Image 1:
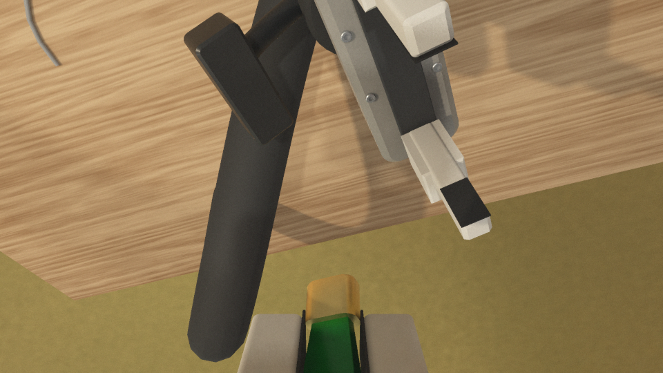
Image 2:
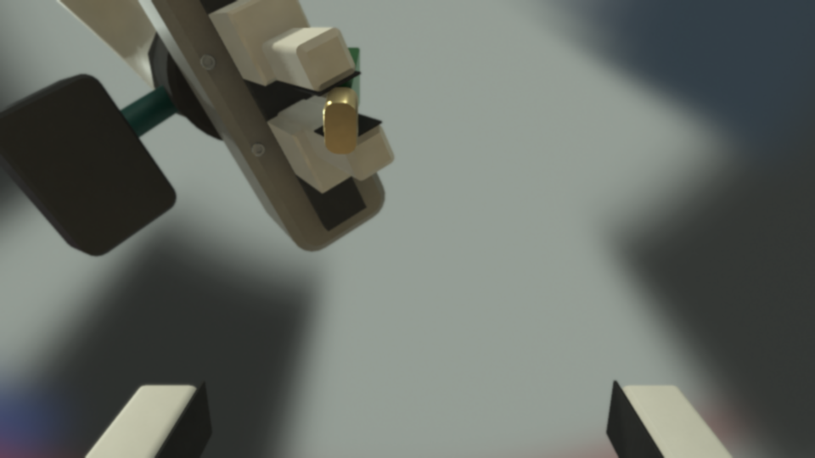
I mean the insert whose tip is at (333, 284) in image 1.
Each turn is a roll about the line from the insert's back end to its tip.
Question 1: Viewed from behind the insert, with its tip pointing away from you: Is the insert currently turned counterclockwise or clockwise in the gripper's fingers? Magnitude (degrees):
Counterclockwise, 24°
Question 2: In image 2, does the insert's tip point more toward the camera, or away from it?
Toward
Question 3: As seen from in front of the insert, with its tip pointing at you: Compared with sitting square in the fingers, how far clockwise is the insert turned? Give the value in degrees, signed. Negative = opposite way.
24
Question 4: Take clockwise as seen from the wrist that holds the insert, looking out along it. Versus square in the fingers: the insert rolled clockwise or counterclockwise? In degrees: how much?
Counterclockwise, 24°
